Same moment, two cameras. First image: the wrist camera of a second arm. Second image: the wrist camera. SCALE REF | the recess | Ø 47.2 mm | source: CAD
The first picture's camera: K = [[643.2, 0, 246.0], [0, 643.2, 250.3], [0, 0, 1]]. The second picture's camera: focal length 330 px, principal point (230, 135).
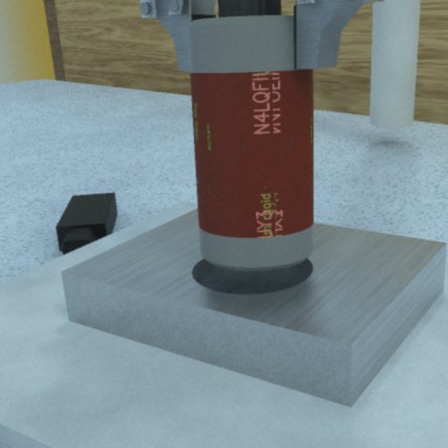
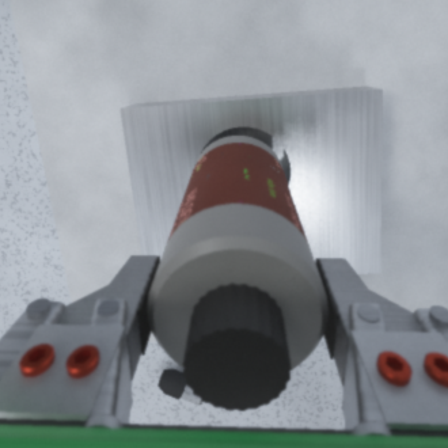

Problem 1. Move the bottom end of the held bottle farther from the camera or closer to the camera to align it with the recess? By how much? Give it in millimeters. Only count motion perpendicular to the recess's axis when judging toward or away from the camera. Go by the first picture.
farther, 1 mm
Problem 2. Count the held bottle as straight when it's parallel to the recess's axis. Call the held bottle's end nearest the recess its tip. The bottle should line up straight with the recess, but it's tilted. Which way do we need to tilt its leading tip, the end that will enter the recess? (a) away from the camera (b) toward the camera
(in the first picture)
a
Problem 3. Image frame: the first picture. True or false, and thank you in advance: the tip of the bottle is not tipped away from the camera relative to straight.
True
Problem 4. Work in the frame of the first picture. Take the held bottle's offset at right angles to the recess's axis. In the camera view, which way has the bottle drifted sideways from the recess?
To the right
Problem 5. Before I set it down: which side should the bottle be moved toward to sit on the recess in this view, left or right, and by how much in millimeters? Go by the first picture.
Left, 2 millimeters
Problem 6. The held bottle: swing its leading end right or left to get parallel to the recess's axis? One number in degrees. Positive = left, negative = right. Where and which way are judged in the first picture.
-1
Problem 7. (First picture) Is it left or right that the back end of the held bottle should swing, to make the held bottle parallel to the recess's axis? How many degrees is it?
left, 1 degree
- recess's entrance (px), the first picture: (252, 268)
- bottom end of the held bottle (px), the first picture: (257, 254)
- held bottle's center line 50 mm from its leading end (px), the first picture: (253, 122)
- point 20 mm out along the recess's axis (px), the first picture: (250, 219)
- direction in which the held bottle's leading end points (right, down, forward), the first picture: [0.03, 0.96, 0.29]
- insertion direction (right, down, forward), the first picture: [0.05, 0.93, 0.36]
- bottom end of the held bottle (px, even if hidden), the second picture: (238, 177)
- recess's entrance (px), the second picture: (243, 173)
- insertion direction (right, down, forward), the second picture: [0.06, -0.21, 0.98]
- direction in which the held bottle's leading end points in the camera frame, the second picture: [0.02, -0.27, 0.96]
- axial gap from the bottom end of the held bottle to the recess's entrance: 6 mm
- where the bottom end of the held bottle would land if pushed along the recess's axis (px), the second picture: (238, 173)
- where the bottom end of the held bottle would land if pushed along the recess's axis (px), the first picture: (257, 269)
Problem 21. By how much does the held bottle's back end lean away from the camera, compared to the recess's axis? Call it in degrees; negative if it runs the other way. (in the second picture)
+4
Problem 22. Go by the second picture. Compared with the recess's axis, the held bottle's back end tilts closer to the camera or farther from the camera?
farther
